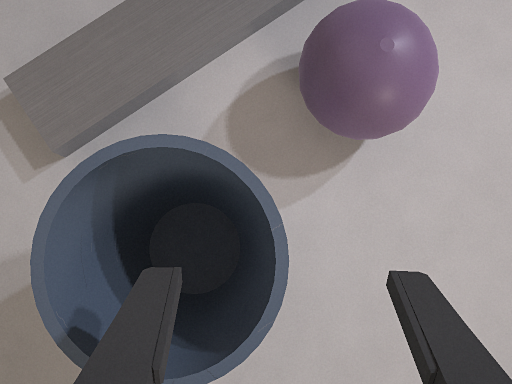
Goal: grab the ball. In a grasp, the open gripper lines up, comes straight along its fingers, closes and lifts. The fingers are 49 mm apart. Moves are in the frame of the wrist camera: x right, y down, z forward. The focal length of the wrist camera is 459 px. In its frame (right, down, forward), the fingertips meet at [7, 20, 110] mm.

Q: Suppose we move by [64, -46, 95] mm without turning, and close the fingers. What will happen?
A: A finger hits the ball on the way in.

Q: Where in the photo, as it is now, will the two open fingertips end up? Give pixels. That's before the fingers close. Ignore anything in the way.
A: [359, 133] and [469, 135]

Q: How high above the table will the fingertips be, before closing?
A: 11 mm

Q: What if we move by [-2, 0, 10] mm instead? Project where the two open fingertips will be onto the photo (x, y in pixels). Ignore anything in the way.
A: [180, 268] and [368, 271]
